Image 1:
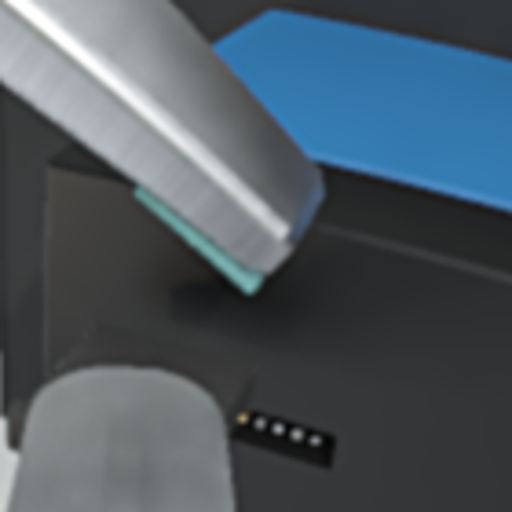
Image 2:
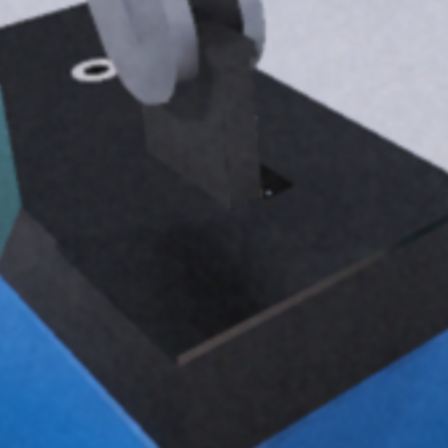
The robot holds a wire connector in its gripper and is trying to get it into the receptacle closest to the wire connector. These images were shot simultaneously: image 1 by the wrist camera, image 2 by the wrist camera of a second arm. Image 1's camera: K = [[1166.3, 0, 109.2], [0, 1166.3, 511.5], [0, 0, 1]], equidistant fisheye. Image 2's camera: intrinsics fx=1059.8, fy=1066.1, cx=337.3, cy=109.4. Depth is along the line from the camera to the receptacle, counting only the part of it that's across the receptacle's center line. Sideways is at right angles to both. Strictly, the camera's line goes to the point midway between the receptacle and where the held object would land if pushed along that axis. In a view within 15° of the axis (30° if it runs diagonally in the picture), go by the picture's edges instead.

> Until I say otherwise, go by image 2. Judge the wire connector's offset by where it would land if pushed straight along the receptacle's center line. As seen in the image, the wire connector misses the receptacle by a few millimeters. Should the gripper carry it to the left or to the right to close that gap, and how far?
To the right, 5 mm

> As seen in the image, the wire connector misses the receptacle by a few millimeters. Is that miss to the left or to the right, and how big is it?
To the left, 5 mm

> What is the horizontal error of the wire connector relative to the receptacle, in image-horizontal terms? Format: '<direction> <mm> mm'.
left 5 mm

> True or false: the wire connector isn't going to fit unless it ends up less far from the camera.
False

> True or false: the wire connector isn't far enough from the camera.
True
